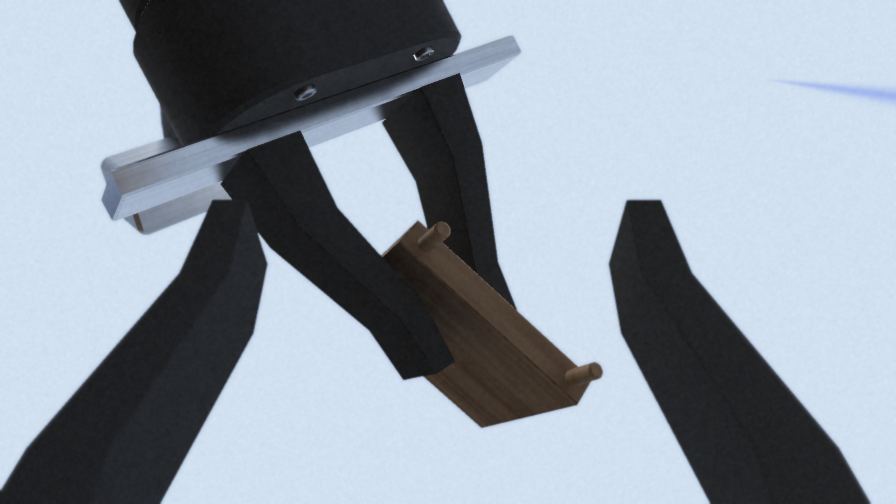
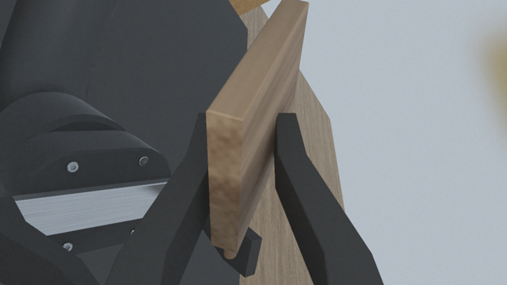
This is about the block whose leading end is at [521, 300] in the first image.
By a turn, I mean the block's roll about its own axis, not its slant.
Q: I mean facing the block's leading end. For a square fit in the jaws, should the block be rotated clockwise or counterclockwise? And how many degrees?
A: Clockwise, 19°

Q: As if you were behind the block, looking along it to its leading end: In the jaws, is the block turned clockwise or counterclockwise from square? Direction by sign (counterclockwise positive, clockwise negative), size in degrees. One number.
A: -19
